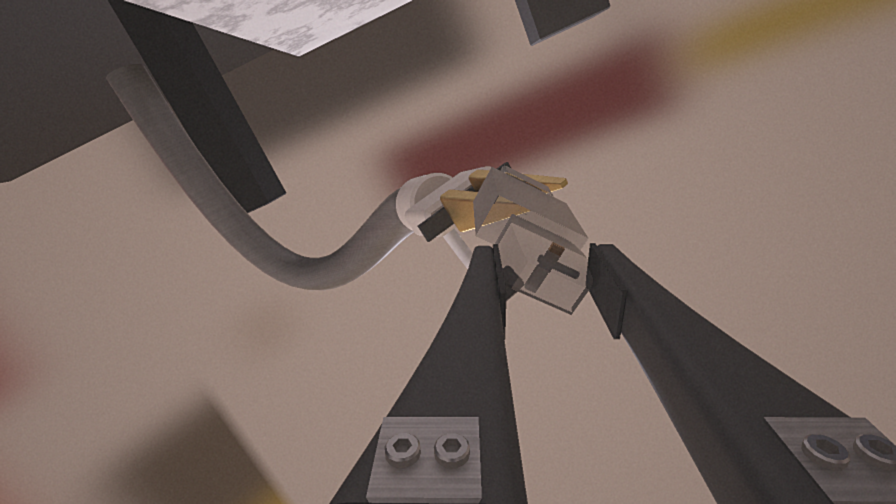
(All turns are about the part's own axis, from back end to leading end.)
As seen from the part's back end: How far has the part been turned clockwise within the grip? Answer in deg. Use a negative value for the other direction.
27.3
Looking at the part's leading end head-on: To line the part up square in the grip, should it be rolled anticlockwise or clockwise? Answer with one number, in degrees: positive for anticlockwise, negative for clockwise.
-27.3
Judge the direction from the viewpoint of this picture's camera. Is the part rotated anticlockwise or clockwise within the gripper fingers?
Clockwise
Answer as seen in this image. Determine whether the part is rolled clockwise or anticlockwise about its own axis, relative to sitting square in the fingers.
Clockwise
